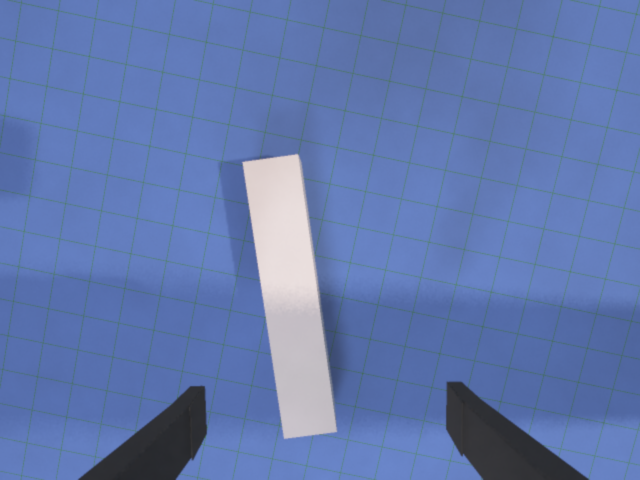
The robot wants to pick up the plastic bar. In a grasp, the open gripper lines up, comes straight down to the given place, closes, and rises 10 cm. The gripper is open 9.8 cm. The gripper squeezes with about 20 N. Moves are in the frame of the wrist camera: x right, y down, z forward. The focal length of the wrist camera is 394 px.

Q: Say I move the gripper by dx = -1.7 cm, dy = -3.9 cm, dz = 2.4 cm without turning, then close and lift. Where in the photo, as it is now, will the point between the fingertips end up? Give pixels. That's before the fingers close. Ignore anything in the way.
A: (289, 302)

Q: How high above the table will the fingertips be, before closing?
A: 3.8 cm

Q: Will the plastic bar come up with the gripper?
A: No

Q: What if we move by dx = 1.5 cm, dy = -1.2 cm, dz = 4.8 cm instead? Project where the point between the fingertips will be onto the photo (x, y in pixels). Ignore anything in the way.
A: (352, 346)

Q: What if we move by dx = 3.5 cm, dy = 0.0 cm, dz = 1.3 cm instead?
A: (404, 395)

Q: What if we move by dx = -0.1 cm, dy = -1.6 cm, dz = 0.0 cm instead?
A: (323, 367)

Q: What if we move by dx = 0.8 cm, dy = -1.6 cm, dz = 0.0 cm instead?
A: (346, 368)

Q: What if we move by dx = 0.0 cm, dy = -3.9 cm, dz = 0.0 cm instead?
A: (326, 312)

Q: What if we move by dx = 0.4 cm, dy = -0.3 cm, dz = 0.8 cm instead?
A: (334, 392)

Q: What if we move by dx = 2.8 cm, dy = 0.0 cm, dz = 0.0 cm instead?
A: (394, 407)
